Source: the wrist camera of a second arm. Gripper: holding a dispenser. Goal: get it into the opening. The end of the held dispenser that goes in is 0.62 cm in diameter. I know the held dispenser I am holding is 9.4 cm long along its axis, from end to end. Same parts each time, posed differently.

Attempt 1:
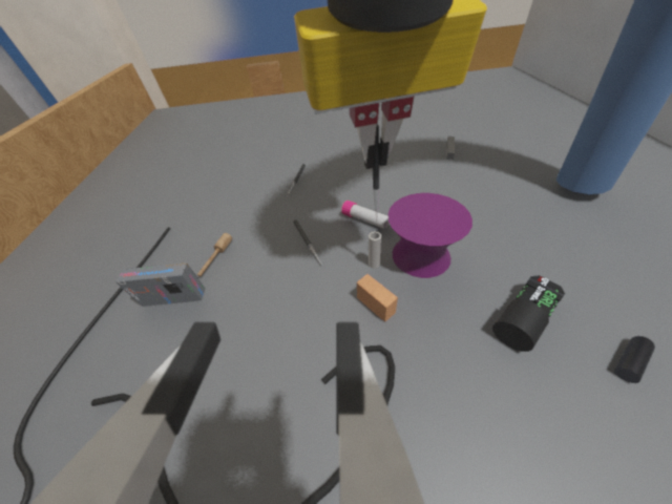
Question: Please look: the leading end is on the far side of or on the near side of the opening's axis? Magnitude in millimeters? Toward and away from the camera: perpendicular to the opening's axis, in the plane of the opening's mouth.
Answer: 2.1 mm to the near side
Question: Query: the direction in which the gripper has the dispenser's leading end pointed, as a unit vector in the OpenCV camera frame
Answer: [0.11, 0.73, 0.67]

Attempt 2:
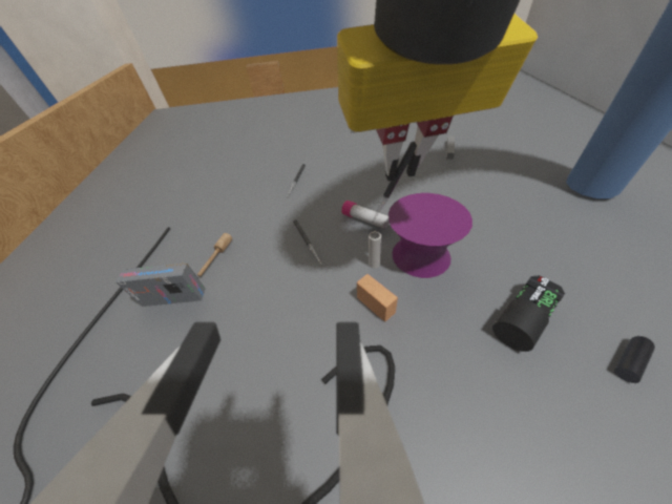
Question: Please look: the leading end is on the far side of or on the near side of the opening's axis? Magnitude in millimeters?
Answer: 1.2 mm to the far side
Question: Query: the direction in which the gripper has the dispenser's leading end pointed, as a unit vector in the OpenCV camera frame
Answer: [-0.24, 0.57, 0.79]

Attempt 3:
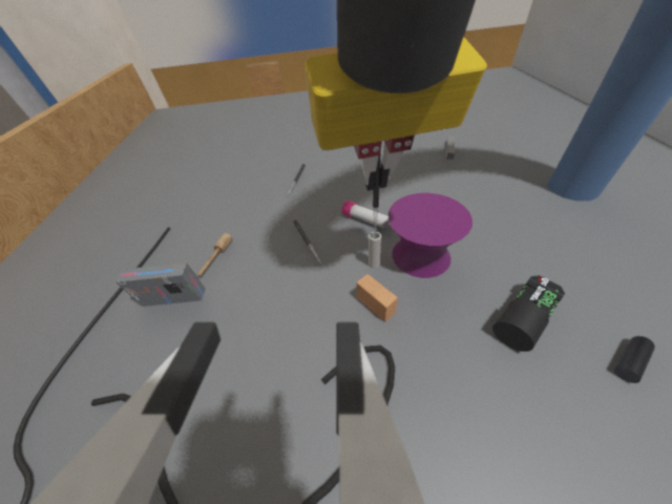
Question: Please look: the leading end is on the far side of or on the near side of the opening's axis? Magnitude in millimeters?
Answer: 0.0 mm
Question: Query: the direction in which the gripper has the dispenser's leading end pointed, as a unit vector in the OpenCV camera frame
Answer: [0.08, 0.68, 0.73]

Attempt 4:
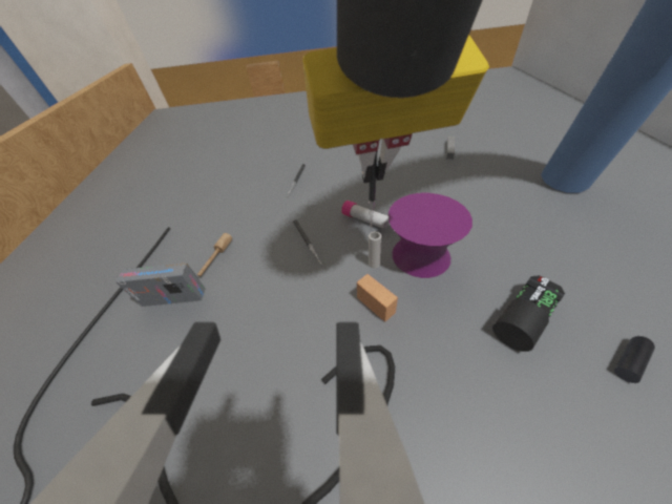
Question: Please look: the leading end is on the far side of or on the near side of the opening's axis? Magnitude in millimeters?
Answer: 0.3 mm to the far side
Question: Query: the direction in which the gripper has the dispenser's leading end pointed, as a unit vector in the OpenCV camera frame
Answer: [0.05, 0.73, 0.68]

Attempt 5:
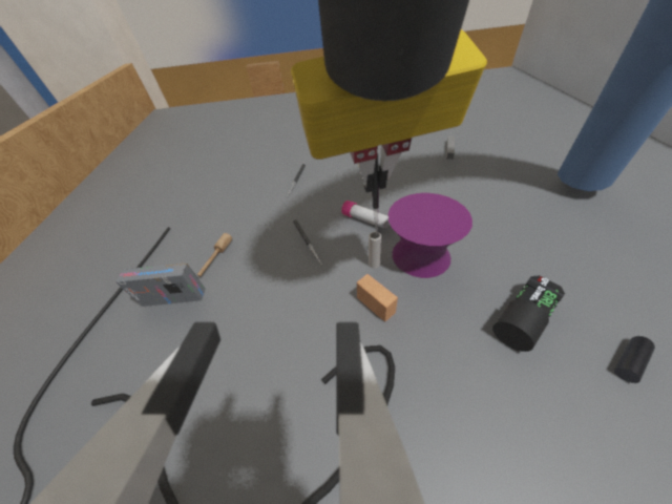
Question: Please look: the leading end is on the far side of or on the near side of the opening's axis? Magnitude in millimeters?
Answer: 4.7 mm to the near side
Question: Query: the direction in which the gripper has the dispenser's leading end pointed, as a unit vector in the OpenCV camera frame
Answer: [0.13, 0.64, 0.76]

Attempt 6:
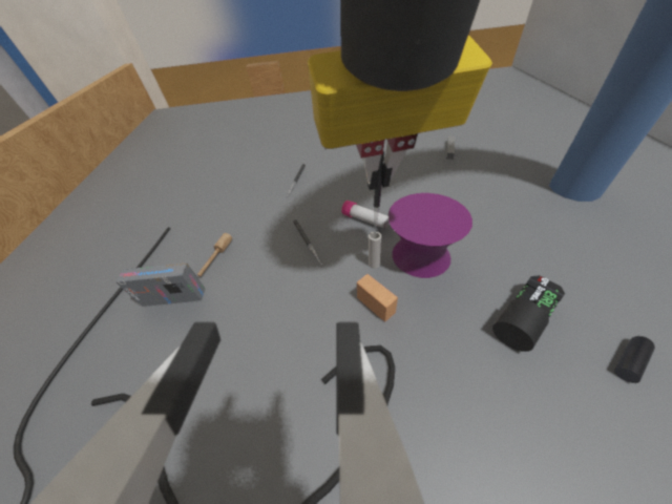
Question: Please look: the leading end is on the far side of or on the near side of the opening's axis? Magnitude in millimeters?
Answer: 1.3 mm to the near side
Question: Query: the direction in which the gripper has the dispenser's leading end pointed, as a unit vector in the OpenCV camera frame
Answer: [0.05, 0.68, 0.73]
